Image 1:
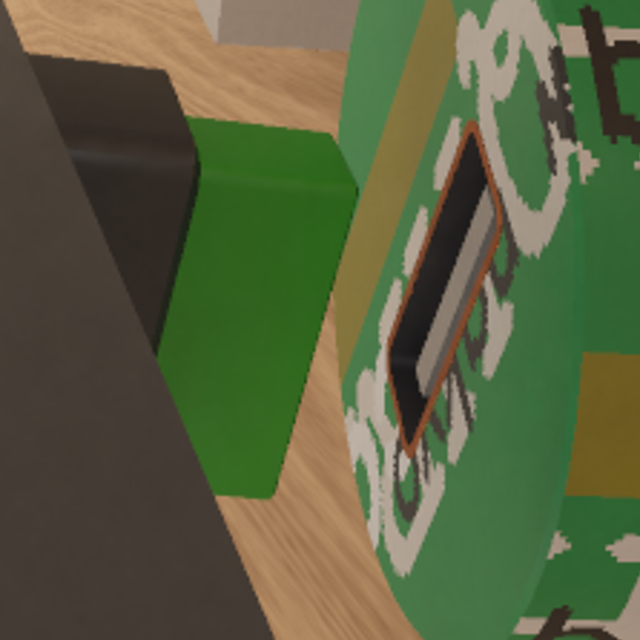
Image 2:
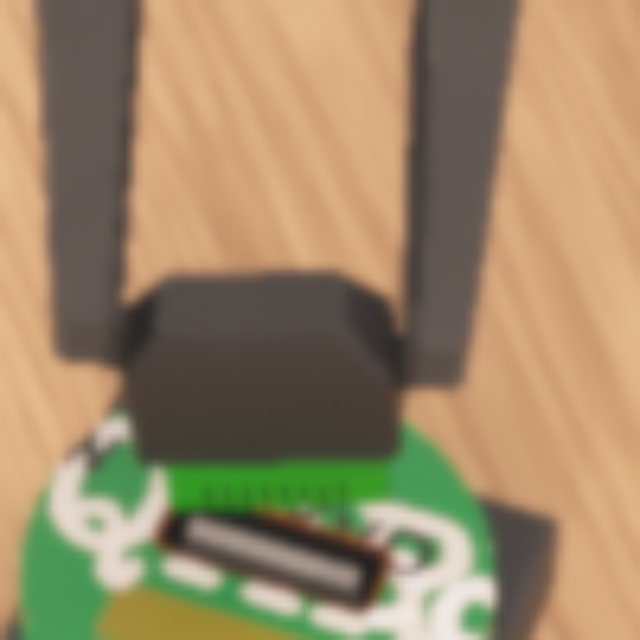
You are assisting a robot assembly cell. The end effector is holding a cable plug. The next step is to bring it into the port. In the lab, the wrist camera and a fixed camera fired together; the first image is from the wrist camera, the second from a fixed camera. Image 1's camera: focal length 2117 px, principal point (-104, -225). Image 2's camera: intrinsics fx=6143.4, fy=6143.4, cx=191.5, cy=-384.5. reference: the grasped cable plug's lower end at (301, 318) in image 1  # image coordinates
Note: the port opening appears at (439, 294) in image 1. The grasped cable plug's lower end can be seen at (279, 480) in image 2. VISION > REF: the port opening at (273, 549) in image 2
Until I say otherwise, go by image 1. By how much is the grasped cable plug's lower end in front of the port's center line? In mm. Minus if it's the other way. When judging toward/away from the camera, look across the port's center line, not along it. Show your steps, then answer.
Image 1: leading end at (301, 318), port at (439, 294)
Image 2: leading end at (279, 480), port at (273, 549)
Let g be the gap along the axis, d the offset away from image 1's camera, and s the offset downward in image 1
s ≈ 1.8 mm
In image 1 it looks 7.9 mm out along the axis: 0.95 g + 0.31 d = 7.9
In image 2 it looks 6.6 mm out along the axis: 0.53 g - 0.72 d + 0.44 s = 6.6
Solving: g = 8.8 mm, d = -1.6 mm
So: 1.6
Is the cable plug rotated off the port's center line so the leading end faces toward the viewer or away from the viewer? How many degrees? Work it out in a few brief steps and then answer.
If it were straight, the cable plug would be seen about 76° from end-on
It's seen about 71° from end-on
Its rear end leans 76 - 71 = 5° toward the viewer, so its leading end points away from the viewer
So: 5° away
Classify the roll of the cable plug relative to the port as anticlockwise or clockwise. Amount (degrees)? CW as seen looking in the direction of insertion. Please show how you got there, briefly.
Across its leading end, its midline runs from (259, 469) to (346, 157)
Matched to the port, that would run from (249, 425) to (360, 198)
So it's rolled about 18° anticlockwise
So: 18° anticlockwise
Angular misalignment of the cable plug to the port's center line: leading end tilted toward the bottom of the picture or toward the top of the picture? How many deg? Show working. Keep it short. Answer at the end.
Leading end at (301, 318)
10 mm back along its center line: (138, 300)
If it were straight, that would be at (134, 310)
The difference has a component of 10.3 px toward the top of the picture
At about 17.61 px/mm, that's 10.3 / 17.61 = 0.6 mm
Its rear end leans asin(0.6 / 10) = 3° that way, so its leading end points toward the bottom of the picture
So: 3° down
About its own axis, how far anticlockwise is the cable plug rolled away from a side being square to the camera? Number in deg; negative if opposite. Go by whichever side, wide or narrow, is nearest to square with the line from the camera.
-33
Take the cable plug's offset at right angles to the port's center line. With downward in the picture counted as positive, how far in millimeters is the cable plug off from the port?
+1.8 mm
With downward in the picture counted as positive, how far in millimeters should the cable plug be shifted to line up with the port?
-1.8 mm
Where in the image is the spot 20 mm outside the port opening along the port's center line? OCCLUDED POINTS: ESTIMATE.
(111, 278)
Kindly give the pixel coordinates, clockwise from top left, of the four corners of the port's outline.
(472, 124), (500, 221), (408, 452), (387, 356)
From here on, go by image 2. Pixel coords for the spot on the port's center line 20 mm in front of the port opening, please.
(272, 437)
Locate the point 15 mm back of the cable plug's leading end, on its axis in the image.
(264, 390)
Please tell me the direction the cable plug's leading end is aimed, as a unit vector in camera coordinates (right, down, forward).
[0.11, 0.68, 0.72]
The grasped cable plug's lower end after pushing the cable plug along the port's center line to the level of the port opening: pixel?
(280, 529)
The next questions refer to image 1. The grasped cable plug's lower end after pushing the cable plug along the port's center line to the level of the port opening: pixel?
(448, 324)
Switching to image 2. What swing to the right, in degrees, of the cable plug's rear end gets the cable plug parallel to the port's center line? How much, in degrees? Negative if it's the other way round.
5
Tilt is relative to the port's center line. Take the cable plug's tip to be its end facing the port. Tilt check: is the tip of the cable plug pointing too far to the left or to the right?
right
